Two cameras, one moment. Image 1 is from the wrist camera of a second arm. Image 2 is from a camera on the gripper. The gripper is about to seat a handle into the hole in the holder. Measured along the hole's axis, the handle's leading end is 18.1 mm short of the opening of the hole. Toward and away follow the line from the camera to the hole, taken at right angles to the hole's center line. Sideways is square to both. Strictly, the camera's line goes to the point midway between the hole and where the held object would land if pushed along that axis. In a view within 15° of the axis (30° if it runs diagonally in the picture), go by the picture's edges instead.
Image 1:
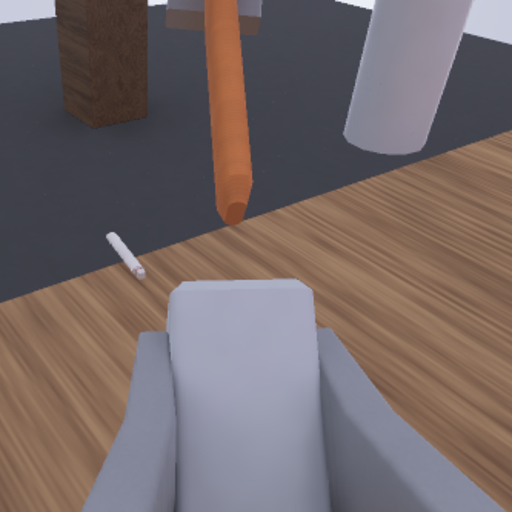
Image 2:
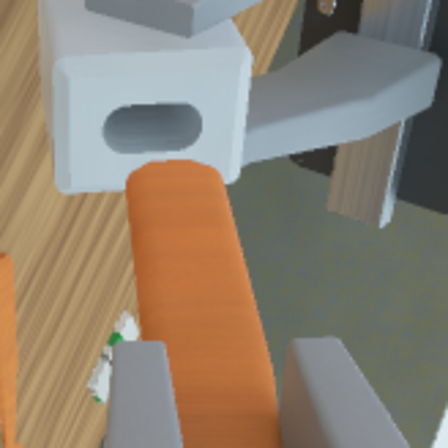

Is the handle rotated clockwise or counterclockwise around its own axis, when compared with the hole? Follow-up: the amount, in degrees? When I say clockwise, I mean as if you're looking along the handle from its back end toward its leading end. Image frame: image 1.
0°
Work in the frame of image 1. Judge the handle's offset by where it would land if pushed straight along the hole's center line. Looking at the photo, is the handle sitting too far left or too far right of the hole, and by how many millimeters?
Too far right, 2 mm
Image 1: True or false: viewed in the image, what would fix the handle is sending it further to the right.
False
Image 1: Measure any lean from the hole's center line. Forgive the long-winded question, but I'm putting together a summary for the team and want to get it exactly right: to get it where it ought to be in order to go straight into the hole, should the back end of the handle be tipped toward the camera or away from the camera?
Toward
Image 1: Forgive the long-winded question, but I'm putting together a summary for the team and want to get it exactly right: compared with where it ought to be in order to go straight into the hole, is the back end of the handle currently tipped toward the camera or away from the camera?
Away
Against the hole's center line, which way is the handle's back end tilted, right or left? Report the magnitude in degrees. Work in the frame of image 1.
Left, 1°
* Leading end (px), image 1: (235,214)
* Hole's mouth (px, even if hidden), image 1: (230,305)
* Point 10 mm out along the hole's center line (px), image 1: (227,253)
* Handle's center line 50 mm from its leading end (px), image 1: (219,7)
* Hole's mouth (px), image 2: (152,128)
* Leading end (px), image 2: (171,171)
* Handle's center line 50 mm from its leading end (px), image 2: (213,399)
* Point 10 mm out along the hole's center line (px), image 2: (162,157)
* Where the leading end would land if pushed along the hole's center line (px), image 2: (152,117)
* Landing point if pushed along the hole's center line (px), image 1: (240,305)
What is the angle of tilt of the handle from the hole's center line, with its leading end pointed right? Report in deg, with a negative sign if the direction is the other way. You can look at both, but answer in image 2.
4
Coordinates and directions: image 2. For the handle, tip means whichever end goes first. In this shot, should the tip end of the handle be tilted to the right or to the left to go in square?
It should be tilted to the left.
